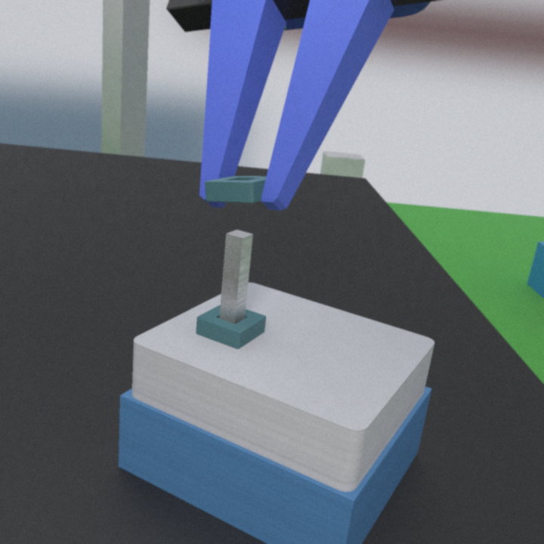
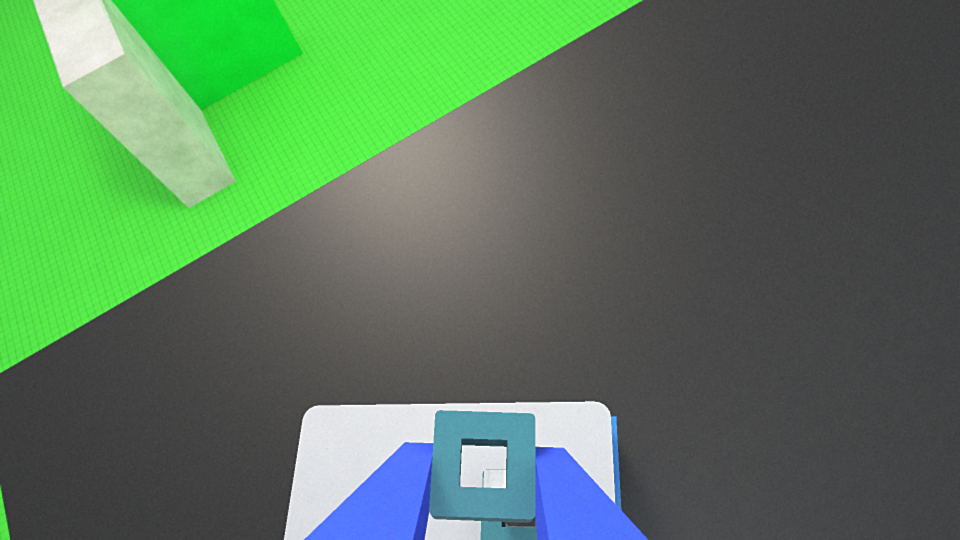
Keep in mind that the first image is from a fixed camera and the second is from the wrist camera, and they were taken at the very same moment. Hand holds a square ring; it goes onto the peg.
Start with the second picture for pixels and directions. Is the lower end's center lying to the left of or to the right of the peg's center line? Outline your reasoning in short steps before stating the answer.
Lower end at (483, 468), peg at (499, 486)
Gap along the axis ≈ 13.2 mm
Pushed straight on, it lands at (494, 481)
Its miss has a component of 5.0 px to the left
Scale that way ≈ 4.69 px/mm
Offset = 5.0 / 4.69 = 1.1 mm
Answer: Left
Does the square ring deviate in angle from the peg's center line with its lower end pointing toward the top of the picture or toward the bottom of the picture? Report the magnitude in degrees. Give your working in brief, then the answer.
Lower end at (483, 468)
10 mm back along its center line: (483, 459)
If it were straight, that would be at (474, 458)
The difference has a component of 1.9 px toward the bottom of the picture
At about 5.61 px/mm, that's 1.9 / 5.61 = 0.3 mm
Its upper end leans asin(0.3 / 10) = 2° that way, so its lower end points toward the top of the picture
Answer: Up, 2 deg
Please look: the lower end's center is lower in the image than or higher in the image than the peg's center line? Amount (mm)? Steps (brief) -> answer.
Lower end at (483, 468), peg at (499, 486)
Gap along the axis ≈ 13.2 mm
Pushed straight on, it lands at (494, 481)
Its miss has a component of 5.8 px toward the top of the picture
Scale that way ≈ 4.9 px/mm
Offset = 5.8 / 4.9 = 1.2 mm
Answer: Higher, 1.2 mm
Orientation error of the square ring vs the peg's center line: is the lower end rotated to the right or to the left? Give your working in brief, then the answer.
Lower end at (483, 468)
10 mm back along its center line: (483, 459)
If it were straight, that would be at (474, 458)
The difference has a component of 9.6 px to the right
At about 5.43 px/mm, that's 9.6 / 5.43 = 1.8 mm
Its upper end leans asin(1.8 / 10) = 10° that way, so its lower end points to the left
Answer: Left
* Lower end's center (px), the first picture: (244, 198)
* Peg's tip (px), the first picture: (239, 233)
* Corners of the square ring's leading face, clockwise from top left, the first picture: (204, 201), (235, 194), (281, 195), (253, 203)
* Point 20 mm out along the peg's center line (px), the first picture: (244, 178)
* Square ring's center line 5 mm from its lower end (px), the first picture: (243, 184)
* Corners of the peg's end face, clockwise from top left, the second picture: (484, 469), (515, 470), (515, 503), (482, 503)
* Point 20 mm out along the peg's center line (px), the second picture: (482, 467)
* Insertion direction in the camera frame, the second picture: [0.18, 0.45, 0.88]
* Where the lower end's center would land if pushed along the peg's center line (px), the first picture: (240, 235)
